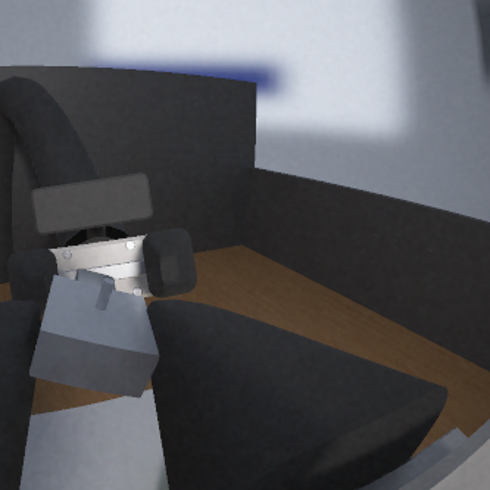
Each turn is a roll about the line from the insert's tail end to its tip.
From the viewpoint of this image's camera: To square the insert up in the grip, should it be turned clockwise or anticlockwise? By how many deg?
16 degrees anticlockwise
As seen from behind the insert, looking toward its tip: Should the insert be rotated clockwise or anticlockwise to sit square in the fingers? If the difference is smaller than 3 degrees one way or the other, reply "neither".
anticlockwise
